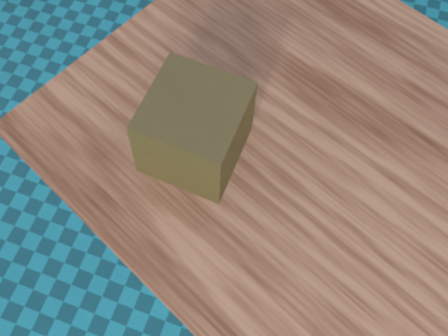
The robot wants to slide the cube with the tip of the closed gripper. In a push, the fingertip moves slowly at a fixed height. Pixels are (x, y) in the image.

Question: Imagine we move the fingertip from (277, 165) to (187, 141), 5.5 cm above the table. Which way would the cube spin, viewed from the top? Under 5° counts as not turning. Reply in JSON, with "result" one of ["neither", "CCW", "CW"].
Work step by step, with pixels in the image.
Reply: In the image, it goes mostly left.
The center of mass is at (194, 128). Projected to the push's height, it's at (194, 109).
The push's line passes below the center of mass.
Pushing left, below the center of mass, turns it clockwise.
Answer: {"result": "CW"}
